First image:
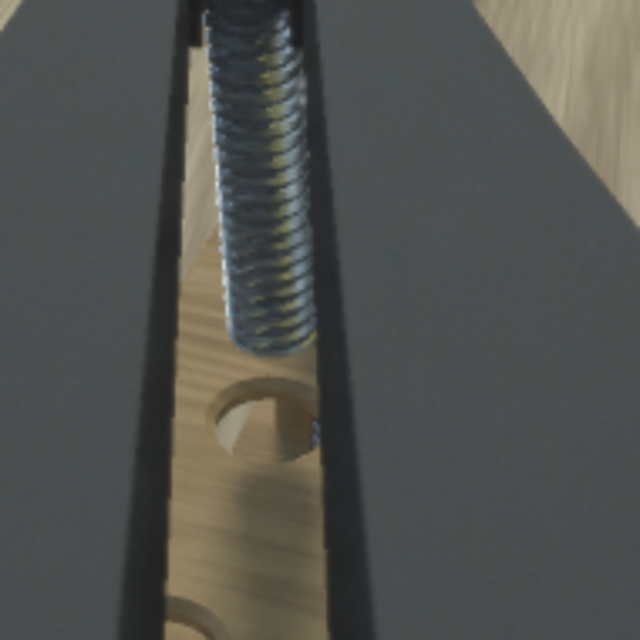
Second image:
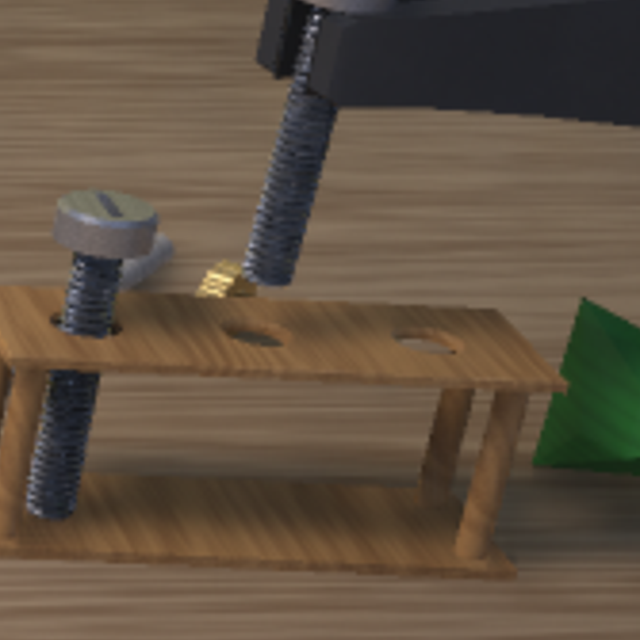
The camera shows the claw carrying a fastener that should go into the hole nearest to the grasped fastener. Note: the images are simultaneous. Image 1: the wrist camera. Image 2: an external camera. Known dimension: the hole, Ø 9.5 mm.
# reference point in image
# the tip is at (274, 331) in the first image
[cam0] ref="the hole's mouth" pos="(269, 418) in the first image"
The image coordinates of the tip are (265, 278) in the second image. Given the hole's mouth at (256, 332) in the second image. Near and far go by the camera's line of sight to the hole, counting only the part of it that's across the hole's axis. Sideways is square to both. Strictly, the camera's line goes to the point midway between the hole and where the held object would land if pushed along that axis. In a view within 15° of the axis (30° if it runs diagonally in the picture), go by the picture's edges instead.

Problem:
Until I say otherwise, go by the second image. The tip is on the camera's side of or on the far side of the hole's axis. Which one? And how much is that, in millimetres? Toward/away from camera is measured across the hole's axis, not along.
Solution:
far side, 0.1 mm
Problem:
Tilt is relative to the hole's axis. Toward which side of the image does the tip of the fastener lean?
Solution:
Left
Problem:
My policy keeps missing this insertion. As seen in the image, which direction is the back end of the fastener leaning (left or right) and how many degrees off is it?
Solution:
Right, 2 degrees
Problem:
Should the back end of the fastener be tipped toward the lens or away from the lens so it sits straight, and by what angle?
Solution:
Away from the lens, 3°
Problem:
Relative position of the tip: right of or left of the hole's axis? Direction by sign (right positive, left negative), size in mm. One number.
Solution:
-0.5
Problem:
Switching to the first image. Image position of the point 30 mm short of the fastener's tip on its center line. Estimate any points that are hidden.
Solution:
(254, 20)
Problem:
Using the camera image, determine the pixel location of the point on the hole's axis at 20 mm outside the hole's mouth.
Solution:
(270, 225)
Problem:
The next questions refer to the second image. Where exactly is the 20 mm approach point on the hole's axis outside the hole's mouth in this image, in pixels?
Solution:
(283, 212)
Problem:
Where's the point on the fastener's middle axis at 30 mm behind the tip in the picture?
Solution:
(313, 99)
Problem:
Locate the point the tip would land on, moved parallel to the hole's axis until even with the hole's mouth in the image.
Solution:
(253, 331)
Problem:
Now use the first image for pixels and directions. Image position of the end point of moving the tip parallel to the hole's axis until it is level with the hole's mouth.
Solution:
(273, 416)
